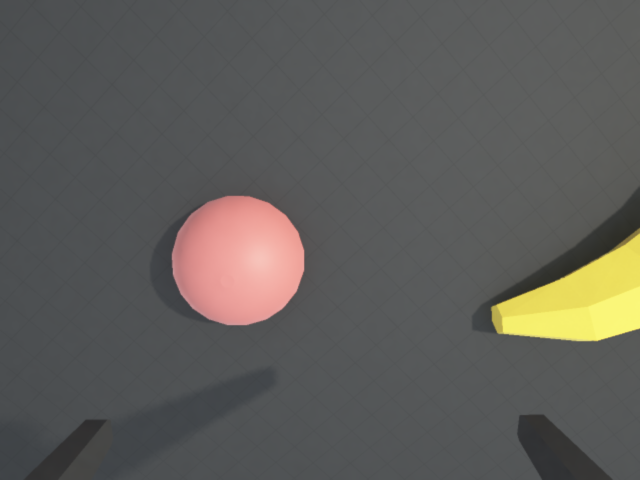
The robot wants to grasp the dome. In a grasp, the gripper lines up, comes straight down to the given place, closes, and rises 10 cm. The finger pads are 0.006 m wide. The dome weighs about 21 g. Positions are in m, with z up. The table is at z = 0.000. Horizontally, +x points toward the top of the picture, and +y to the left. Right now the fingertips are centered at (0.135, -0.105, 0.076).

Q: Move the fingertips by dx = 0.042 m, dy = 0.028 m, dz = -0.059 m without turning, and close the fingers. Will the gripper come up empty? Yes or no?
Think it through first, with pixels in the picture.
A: Open fingertips: (93, 209) and (373, 207)
Their height above the table: 0.017 m
Way in: clear.
Between the pads: nothing. They close 0.002 m to the side of it.
Answer: Yes

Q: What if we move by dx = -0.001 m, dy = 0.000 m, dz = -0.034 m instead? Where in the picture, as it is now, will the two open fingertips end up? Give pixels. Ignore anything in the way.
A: (160, 358) and (469, 355)

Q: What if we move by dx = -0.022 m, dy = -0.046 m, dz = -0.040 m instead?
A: (310, 406) and (593, 403)

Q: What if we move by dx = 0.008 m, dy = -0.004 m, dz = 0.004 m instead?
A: (117, 408) and (546, 404)

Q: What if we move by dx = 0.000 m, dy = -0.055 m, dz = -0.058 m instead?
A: (335, 322) and (595, 319)

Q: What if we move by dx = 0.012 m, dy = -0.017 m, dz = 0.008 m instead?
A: (169, 403) and (621, 398)

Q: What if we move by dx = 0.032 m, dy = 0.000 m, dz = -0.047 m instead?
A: (165, 245) and (463, 243)
